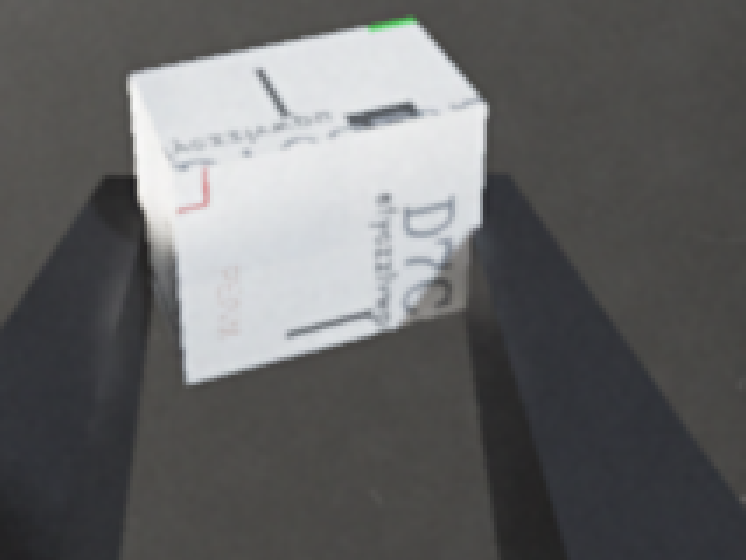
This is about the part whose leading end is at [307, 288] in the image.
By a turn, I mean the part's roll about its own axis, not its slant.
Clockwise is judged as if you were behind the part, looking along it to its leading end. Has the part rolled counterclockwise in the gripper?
Yes
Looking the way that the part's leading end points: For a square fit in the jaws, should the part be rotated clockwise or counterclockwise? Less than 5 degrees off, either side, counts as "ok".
Clockwise
